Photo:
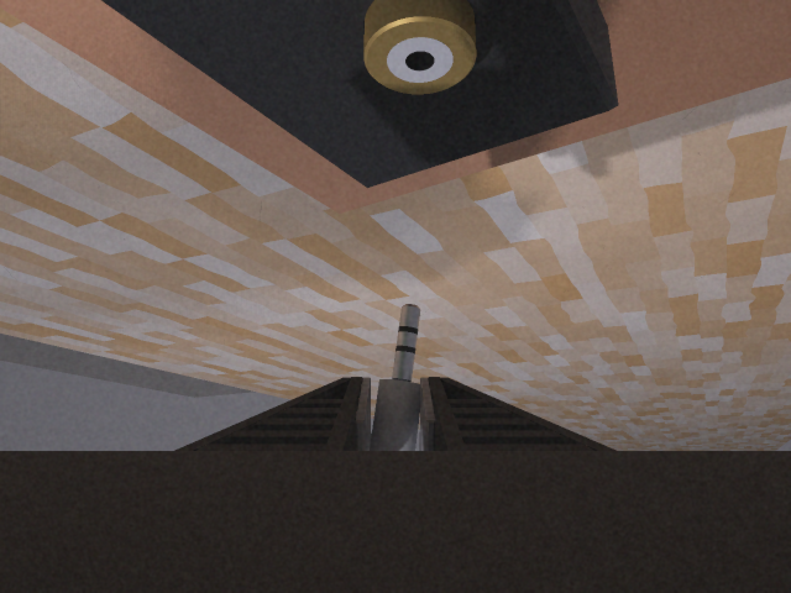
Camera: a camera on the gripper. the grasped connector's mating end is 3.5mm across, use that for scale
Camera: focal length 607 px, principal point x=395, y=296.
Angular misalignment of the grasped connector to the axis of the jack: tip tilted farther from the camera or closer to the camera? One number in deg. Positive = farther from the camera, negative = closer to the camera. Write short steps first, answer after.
If it were straight, the grasped connector would be seen about 73° from end-on
It's seen about 77° from end-on
Its tail end leans 77 - 73 = 4° farther from the camera, so its tip points closer to the camera
Answer: -4
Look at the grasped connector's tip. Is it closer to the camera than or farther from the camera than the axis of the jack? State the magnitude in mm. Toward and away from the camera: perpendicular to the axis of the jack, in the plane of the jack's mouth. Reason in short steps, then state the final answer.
Tip at x=411, y=305, jack at x=419, y=61
Gap along the axis ≈ 22.8 mm
Pushed straight in, it lands at x=410, y=192
Its miss has a component of 127.2 px farther from the camera
Scale that way ≈ 3.43 px/mm
Offset = 127.2 / 3.43 = 37.1 mm
Answer: farther, 37.1 mm
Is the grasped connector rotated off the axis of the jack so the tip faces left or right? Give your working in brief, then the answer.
Tip at x=411, y=305
20 mm back along its center line: x=396, y=417
If it were straight, that would be at x=412, y=417
The difference has a component of 15.9 px left
At about 5.82 px/mm, that's 15.9 / 5.82 = 2.7 mm
Its tail end leans asin(2.7 / 20) = 8° that way, so its tip points right
Answer: right
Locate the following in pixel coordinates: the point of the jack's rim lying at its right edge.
x=434, y=60
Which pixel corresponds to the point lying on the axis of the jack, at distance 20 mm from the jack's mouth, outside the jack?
x=422, y=194
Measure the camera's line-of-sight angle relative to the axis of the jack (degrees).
51°
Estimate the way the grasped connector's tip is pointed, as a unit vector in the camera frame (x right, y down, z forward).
[0.13, -0.96, 0.24]
